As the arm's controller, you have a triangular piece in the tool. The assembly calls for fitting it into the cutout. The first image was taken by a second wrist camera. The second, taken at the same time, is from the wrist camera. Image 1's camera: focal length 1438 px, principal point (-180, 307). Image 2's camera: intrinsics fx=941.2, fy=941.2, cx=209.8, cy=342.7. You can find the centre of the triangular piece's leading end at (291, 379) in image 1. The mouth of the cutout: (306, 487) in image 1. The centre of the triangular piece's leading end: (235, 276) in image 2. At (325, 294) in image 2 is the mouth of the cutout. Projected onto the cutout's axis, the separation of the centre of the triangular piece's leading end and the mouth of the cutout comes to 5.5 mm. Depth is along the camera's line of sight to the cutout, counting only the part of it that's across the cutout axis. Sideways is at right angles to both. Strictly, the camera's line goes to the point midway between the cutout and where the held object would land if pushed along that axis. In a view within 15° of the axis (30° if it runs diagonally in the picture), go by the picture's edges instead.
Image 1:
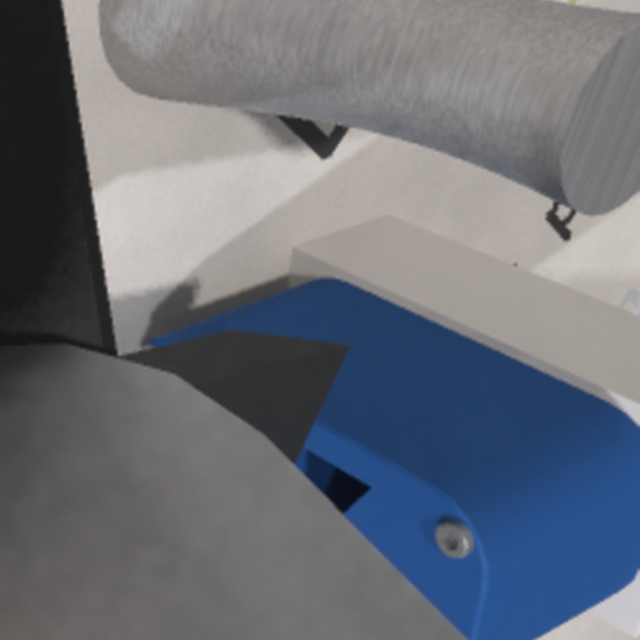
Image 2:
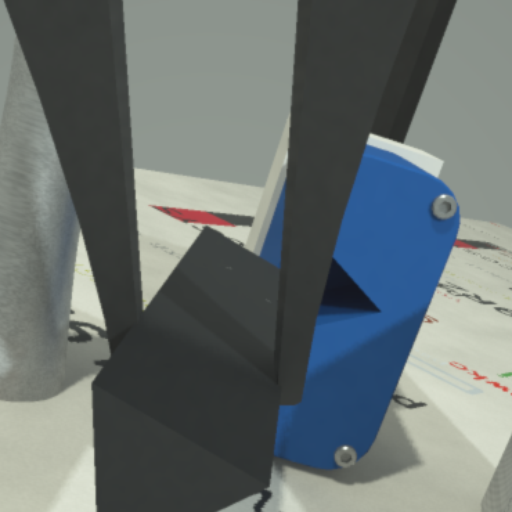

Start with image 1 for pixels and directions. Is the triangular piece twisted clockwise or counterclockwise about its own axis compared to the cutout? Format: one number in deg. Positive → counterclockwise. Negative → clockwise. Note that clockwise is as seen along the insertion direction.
18
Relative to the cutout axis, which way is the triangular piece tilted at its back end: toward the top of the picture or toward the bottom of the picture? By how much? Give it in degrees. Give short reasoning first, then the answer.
Tip at (291, 379)
10 mm back along its center line: (242, 391)
If it were straight, that would be at (242, 399)
The difference has a component of 6.3 px toward the top of the picture
At about 7.06 px/mm, that's 6.3 / 7.06 = 0.9 mm
Its back end leans asin(0.9 / 10) = 5° that way, so its tip points toward the bottom of the picture
So: Up, 5 deg
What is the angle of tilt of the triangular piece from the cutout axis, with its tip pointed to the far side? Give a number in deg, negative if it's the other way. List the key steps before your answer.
If it were straight, the triangular piece would be seen about 48° from end-on
It's seen about 44° from end-on
Its back end leans 48 - 44 = 4° to the near side, so its tip points to the far side
So: 4
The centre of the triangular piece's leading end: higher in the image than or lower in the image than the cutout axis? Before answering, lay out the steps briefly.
Tip at (291, 379), cutout at (306, 487)
Gap along the axis ≈ 5.5 mm
Pushed straight in, it lands at (318, 368)
Its miss has a component of 105.2 px toward the top of the picture
Scale that way ≈ 6.75 px/mm
Offset = 105.2 / 6.75 = 15.6 mm
So: Higher
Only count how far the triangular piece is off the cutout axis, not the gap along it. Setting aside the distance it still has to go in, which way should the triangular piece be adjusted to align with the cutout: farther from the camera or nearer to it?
Farther
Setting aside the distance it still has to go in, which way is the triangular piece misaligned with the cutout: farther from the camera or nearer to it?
Nearer
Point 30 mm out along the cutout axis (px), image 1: (160, 553)
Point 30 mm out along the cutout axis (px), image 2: (344, 334)
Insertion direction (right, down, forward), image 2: [0.00, -0.30, 0.95]
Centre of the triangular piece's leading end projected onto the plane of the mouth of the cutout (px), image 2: (234, 270)
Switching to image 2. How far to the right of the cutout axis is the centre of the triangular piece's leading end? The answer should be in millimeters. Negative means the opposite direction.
-20.2
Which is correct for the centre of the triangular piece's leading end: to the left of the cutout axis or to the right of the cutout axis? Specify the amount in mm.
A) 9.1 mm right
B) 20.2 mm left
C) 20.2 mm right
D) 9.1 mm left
B
